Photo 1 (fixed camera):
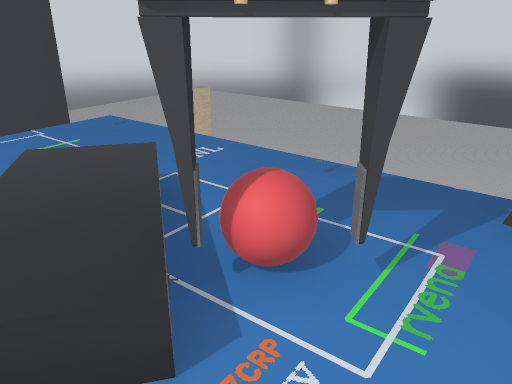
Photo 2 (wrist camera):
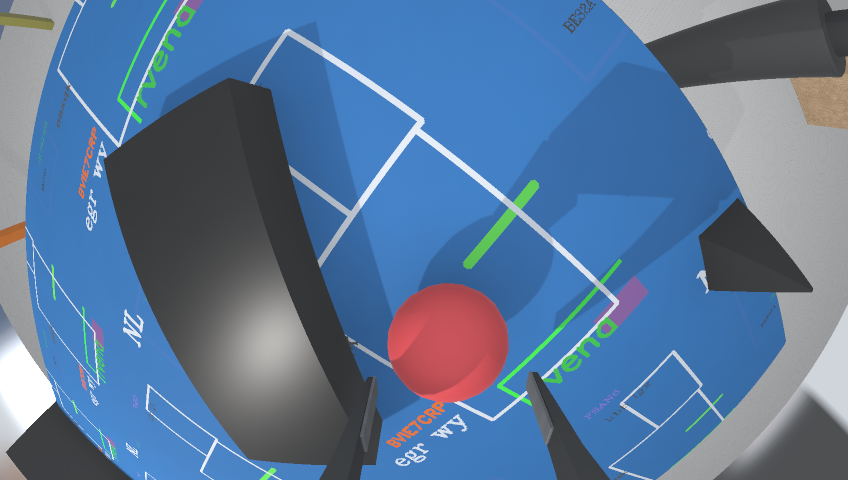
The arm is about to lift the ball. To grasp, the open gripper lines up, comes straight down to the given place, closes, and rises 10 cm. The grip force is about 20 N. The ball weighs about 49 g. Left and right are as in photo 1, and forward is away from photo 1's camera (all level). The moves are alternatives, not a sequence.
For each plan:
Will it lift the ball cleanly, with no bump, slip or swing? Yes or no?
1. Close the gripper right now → No
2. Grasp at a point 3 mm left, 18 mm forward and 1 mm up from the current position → Yes
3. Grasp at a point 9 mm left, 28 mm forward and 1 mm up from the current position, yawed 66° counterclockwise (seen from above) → Yes
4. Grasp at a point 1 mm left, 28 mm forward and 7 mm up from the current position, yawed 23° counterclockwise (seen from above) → Yes
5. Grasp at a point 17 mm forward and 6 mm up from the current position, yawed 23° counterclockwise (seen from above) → Yes
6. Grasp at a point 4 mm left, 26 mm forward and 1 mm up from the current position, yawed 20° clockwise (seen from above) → Yes
